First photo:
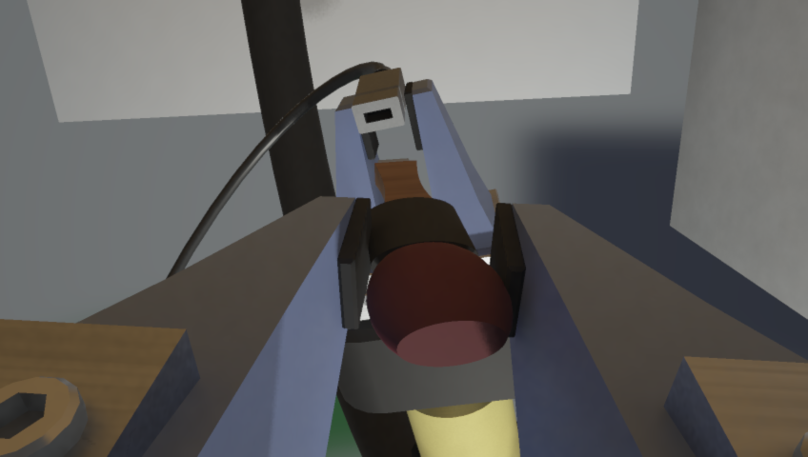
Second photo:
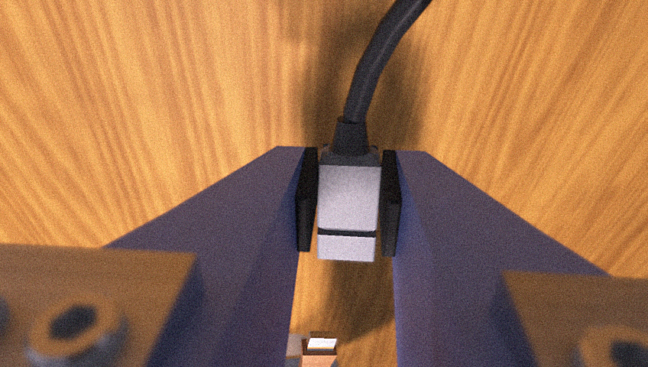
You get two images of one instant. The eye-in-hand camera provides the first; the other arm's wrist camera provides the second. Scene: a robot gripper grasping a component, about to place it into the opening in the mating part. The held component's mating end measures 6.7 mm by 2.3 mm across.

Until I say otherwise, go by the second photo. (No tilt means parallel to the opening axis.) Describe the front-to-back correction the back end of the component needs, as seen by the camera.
Leaning toward the camera
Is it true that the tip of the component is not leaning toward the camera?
No
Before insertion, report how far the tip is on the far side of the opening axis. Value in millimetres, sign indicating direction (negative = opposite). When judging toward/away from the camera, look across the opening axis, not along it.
-1.1
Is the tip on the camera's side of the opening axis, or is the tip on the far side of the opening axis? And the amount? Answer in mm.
Camera's side, 1.1 mm
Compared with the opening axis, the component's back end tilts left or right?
Left
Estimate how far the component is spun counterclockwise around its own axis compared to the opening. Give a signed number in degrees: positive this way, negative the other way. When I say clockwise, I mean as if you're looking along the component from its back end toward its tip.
-12
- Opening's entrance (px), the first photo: (378, 115)
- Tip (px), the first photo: (393, 164)
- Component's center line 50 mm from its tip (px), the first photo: (435, 294)
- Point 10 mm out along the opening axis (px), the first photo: (375, 132)
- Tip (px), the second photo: (322, 334)
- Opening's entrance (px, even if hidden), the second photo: (345, 249)
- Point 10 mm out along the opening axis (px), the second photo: (344, 284)
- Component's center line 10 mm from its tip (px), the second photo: (315, 358)
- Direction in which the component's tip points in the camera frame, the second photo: [0.18, -0.81, -0.55]
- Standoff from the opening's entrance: 25.1 mm
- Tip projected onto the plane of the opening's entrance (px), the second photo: (324, 251)
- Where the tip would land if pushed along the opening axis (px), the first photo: (397, 116)
